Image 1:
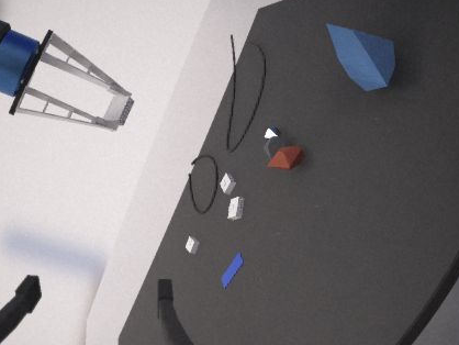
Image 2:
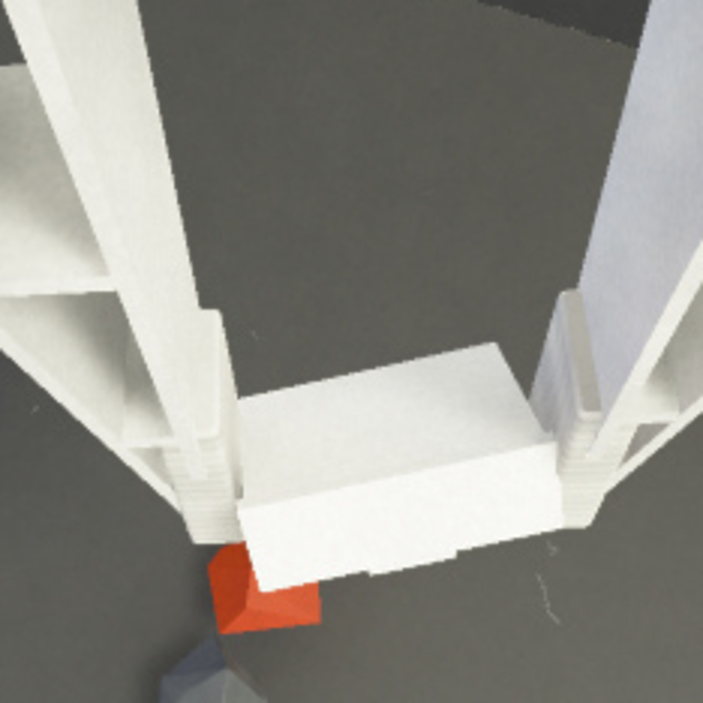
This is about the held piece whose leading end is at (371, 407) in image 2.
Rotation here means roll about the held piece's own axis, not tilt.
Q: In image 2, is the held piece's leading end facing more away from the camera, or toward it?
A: away
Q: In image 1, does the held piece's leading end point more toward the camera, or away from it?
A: toward
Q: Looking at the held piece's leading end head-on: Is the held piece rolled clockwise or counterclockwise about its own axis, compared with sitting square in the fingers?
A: clockwise
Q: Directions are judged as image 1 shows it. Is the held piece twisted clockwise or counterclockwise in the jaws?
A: clockwise
